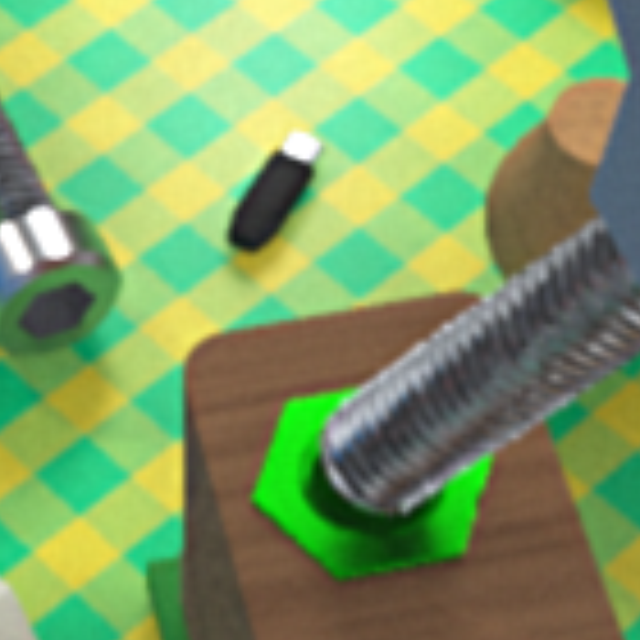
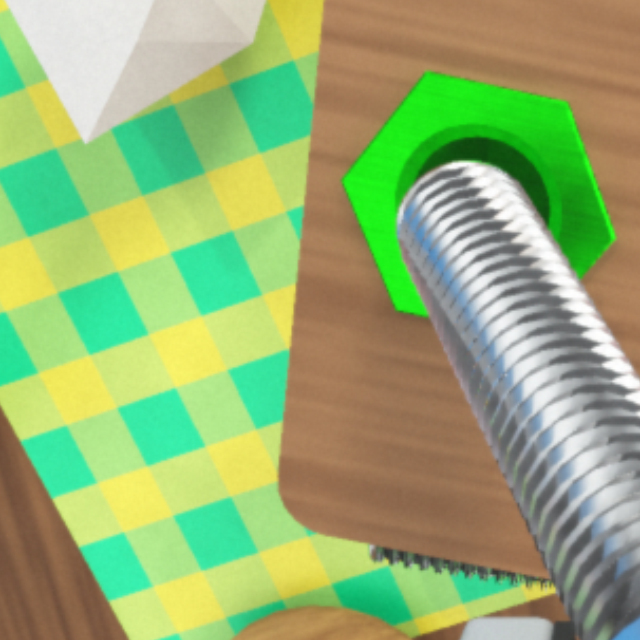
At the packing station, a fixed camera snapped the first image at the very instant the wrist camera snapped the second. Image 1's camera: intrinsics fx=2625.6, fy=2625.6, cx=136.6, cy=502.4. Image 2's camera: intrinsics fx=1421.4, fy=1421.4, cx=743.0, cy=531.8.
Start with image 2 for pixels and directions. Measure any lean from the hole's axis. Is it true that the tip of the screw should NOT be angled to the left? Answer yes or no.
yes
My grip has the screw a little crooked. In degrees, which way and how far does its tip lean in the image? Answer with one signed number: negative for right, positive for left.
23°
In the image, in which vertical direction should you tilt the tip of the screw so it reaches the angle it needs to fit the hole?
Down
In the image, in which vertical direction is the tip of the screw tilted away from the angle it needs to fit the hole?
Up
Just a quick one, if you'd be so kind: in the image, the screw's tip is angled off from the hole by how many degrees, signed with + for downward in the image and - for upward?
-19°
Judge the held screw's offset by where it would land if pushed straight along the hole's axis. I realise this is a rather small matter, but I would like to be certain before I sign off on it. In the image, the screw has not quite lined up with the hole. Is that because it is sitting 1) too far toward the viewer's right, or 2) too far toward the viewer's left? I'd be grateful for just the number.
2
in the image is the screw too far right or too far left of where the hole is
too far left
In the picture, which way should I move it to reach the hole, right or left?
right
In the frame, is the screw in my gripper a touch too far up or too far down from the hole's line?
down
